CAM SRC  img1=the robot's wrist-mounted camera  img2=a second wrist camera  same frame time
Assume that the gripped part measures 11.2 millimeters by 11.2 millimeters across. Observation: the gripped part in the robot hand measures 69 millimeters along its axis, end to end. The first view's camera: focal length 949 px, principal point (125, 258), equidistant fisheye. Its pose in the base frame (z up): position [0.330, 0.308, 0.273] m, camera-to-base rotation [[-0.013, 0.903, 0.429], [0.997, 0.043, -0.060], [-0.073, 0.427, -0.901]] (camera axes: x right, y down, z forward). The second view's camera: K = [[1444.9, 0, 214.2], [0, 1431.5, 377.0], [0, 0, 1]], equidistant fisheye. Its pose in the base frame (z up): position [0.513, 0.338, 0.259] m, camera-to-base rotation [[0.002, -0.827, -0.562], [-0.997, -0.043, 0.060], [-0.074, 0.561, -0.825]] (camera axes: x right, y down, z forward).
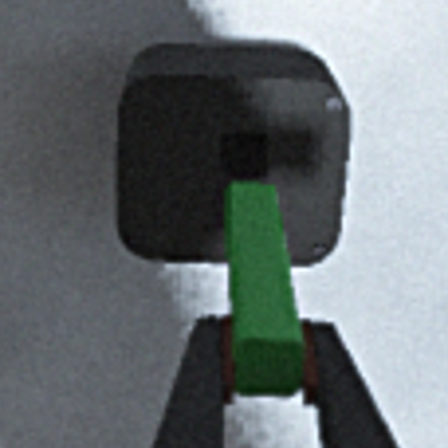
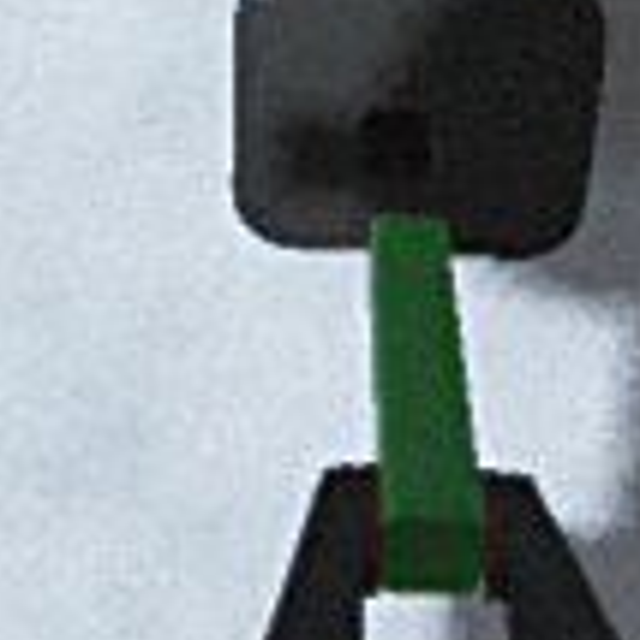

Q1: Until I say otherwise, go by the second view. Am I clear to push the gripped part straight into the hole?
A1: Yes. It's lined up and straight, so push it straight in.
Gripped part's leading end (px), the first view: (250, 206)
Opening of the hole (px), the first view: (243, 154)
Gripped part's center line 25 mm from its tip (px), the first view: (255, 252)
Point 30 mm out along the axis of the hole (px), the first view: (249, 197)
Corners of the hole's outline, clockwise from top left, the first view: (220, 130), (269, 133), (266, 178), (218, 176)
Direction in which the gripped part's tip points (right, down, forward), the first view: [0.08, -0.43, 0.90]
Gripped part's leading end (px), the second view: (407, 248)
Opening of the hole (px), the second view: (398, 146)
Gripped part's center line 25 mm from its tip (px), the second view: (414, 338)
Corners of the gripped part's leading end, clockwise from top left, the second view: (371, 213), (448, 216), (441, 282), (367, 279)
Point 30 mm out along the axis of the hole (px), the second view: (405, 229)
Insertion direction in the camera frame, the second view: [0.07, -0.56, 0.82]
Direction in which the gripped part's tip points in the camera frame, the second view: [0.07, -0.56, 0.83]
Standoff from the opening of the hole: 35.8 mm
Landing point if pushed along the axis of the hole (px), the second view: (398, 146)
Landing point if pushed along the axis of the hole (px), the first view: (243, 154)
